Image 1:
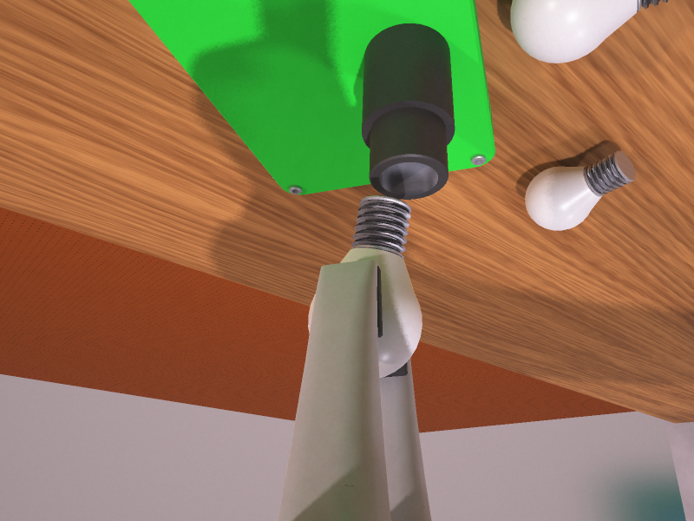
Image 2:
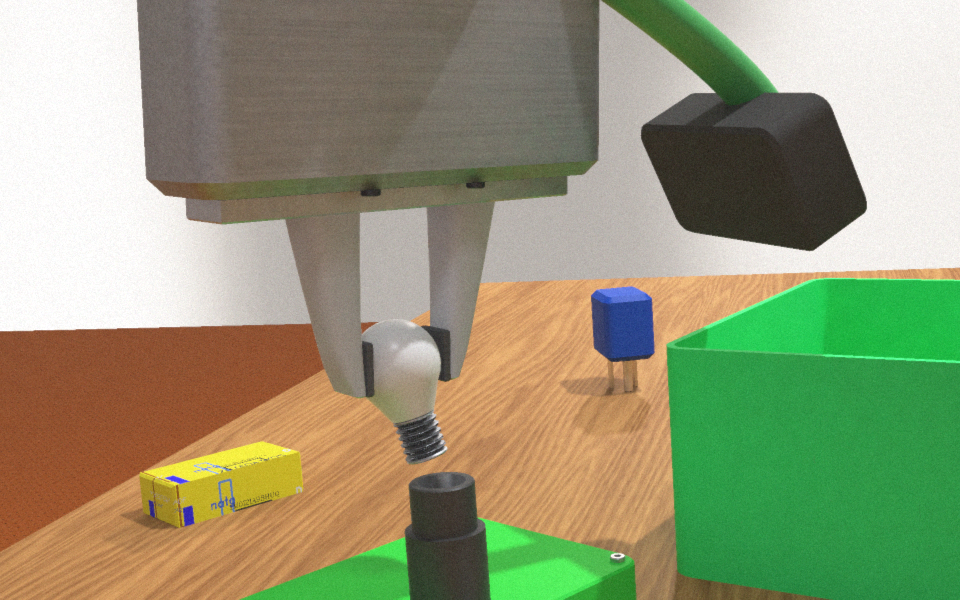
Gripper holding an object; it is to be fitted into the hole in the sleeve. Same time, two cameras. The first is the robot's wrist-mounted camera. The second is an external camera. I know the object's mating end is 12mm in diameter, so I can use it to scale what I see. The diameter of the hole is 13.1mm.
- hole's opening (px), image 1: [408, 179]
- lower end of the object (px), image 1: [385, 204]
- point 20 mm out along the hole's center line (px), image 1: [409, 260]
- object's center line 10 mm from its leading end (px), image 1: [378, 247]
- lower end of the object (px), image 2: [427, 456]
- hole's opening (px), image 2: [441, 481]
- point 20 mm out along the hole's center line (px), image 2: [435, 407]
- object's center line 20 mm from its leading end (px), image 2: [403, 386]
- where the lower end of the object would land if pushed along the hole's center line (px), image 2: [429, 477]
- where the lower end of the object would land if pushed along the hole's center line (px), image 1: [386, 182]
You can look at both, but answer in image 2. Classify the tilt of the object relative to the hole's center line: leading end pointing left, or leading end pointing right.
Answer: right
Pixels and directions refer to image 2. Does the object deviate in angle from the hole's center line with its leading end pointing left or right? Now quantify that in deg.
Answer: right, 14 degrees
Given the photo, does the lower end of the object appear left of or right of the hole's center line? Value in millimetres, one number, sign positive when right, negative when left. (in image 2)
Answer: -3
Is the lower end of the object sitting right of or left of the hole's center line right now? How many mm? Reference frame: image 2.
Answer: left, 3 mm
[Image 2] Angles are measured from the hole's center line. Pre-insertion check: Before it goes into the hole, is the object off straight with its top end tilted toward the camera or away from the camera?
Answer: Its top end is tilted 3° away from the camera.
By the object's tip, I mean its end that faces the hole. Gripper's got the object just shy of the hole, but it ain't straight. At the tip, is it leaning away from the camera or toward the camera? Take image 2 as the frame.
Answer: Toward
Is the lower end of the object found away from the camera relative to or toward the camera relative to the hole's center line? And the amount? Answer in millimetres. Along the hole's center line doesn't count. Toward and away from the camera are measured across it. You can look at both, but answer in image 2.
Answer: away, 4 mm
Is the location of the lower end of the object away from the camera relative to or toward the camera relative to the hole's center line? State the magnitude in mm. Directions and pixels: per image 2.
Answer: away, 4 mm
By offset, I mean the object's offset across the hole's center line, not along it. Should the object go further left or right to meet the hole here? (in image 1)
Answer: right
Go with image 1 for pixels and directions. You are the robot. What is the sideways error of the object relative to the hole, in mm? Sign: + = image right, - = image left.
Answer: -5 mm
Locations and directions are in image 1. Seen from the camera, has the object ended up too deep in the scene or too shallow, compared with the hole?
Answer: Too deep
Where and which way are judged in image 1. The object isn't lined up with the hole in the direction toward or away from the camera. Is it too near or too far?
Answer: Too far
